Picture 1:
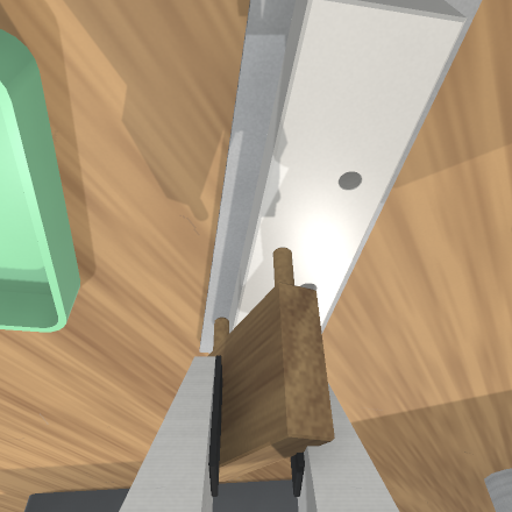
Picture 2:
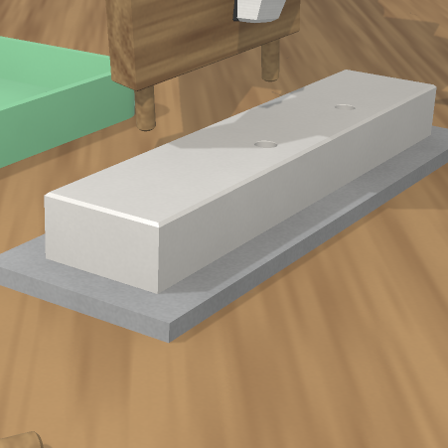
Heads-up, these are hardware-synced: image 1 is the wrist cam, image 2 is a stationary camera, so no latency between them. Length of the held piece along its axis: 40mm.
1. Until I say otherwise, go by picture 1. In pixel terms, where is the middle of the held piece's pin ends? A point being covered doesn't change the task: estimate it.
(248,289)
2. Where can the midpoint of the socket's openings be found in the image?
(326,241)
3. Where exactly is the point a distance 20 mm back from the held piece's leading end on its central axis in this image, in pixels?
(248,365)
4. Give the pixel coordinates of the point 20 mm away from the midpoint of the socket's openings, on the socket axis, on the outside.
(340,306)
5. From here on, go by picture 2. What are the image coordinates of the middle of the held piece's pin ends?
(210,102)
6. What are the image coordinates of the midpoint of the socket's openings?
(307,124)
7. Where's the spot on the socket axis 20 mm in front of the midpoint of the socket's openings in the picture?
(313,42)
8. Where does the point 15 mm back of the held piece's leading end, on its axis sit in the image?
(209,42)
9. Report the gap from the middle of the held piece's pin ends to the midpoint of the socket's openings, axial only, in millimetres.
5.5
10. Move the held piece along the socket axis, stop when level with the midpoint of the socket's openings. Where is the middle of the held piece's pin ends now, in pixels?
(209,125)
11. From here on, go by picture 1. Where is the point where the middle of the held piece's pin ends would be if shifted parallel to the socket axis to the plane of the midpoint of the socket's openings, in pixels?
(248,273)
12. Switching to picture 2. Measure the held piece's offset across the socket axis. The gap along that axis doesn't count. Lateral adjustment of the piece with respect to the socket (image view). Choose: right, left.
Right
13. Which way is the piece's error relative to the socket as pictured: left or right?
Left
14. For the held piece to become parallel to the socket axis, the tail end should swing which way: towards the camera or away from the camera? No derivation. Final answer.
Away
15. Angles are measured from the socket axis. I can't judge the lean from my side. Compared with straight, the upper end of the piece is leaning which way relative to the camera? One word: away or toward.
toward
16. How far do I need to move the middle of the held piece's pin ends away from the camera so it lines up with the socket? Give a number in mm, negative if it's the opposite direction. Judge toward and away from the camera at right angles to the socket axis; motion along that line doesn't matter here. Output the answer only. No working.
4.5
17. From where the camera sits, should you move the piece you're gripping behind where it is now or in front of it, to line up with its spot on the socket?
Behind
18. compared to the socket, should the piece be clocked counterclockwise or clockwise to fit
counterclockwise
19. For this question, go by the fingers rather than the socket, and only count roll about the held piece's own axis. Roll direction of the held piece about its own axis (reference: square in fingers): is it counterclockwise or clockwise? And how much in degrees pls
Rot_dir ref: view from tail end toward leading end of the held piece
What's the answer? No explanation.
23° clockwise
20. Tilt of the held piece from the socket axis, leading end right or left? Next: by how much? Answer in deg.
3° right
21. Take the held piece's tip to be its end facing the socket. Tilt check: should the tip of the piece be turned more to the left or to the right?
left
